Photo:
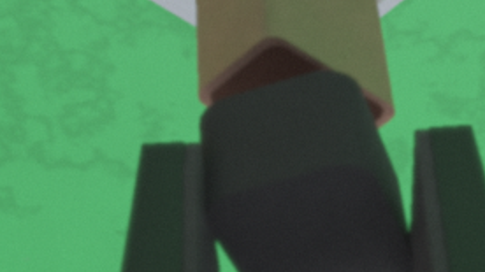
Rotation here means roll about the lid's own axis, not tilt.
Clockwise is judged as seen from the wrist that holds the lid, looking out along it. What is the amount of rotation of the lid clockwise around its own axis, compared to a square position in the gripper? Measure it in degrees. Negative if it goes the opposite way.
-15
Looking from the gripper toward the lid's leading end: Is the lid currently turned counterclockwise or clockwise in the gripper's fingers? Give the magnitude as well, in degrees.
15° counterclockwise
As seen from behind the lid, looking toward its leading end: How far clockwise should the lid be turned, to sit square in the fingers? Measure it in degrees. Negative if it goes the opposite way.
15
